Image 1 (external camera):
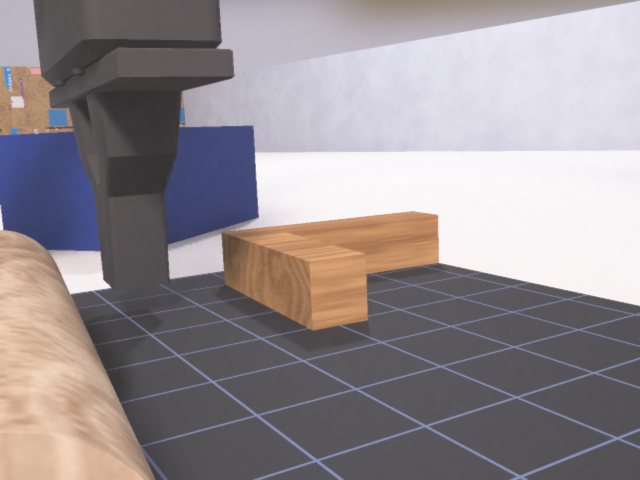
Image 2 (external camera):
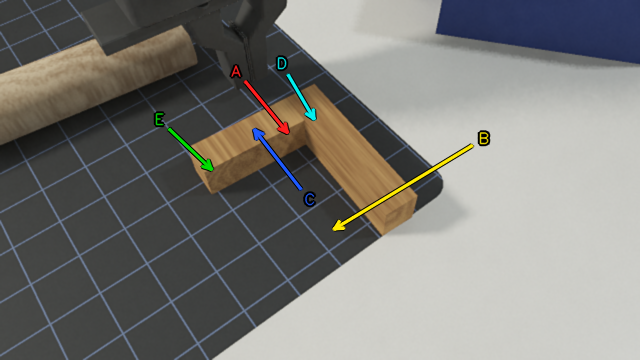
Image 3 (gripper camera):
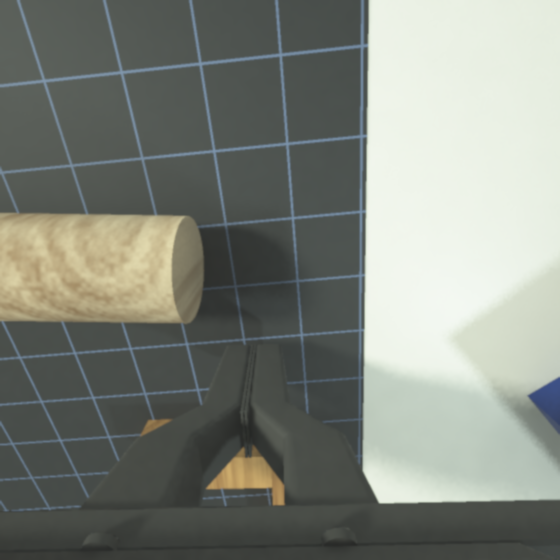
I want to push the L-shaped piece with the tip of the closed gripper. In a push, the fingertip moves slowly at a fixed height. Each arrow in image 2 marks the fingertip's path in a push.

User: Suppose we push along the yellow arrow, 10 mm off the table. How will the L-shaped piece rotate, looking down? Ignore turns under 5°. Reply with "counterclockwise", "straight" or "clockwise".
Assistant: clockwise
